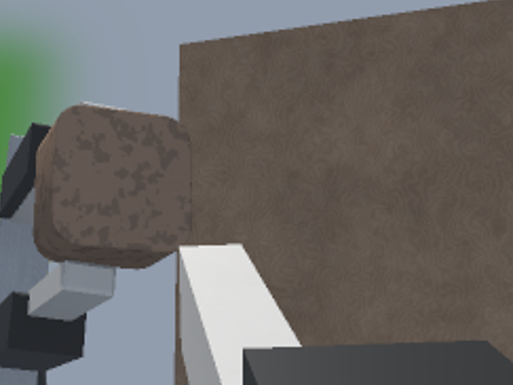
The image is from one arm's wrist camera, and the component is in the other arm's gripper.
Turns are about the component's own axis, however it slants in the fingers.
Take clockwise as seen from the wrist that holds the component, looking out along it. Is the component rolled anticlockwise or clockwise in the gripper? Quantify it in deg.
3.6° clockwise

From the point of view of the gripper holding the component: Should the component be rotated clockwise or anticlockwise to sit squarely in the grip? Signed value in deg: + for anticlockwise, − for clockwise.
3.6
